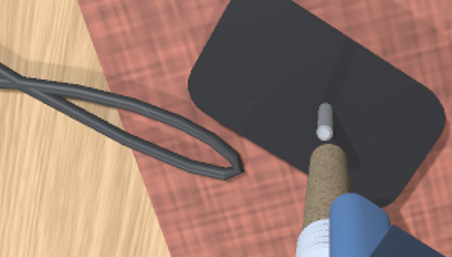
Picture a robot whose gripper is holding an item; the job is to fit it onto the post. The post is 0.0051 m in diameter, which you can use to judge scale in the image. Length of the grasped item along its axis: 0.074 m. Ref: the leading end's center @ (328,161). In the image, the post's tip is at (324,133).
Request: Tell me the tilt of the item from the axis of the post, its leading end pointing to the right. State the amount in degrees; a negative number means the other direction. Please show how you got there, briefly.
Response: Leading end at (328,161)
50 mm back along its center line: (328,227)
If it were straight, that would be at (328,227)
The difference has a component of 0.0 px to the right
At about 4.68 px/mm, that's 0.0 / 4.68 = 0.0 mm
Its back end leans asin(0.0 / 50) = 0° that way
So: 0
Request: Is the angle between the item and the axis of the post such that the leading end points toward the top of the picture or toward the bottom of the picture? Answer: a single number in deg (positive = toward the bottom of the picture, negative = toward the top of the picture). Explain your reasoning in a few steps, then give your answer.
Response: Leading end at (328,161)
50 mm back along its center line: (328,227)
If it were straight, that would be at (328,227)
The difference has a component of 0.0 px toward the bottom of the picture
At about 4.36 px/mm, that's 0.0 / 4.36 = 0.0 mm
Its back end leans asin(0.0 / 50) = 0° that way
So: 0
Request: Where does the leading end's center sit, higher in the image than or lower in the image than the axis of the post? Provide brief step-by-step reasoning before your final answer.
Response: Leading end at (328,161), post at (324,133)
Gap along the axis ≈ 29.3 mm
Pushed straight on, it lands at (329,136)
Its miss has a component of 2.8 px toward the bottom of the picture
Scale that way ≈ 3.04 px/mm
Offset = 2.8 / 3.04 = 0.9 mm
So: lower
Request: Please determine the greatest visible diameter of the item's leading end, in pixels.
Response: 37 px
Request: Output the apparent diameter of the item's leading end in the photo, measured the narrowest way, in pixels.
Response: 36 px
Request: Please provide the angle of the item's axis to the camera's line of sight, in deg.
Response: 16°
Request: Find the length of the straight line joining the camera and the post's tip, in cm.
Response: 22.4 cm
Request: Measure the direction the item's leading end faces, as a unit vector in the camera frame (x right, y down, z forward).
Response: [0.00, -0.33, 0.94]
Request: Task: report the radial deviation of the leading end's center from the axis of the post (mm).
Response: 1.7 mm
